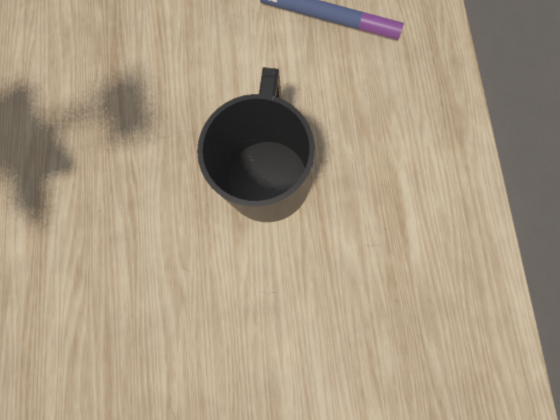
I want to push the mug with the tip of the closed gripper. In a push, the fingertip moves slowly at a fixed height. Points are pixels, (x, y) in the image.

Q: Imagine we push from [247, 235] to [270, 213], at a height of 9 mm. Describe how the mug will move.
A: It slides, and turns counterclockwise by about 10° (seen from above).
